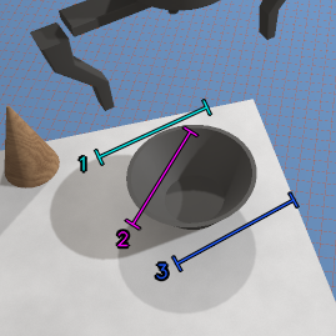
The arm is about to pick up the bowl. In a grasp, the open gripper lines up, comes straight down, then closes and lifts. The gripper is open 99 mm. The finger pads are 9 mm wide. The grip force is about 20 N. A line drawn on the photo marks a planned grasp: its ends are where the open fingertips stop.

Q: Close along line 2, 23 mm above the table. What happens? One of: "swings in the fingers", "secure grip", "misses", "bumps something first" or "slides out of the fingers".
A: secure grip
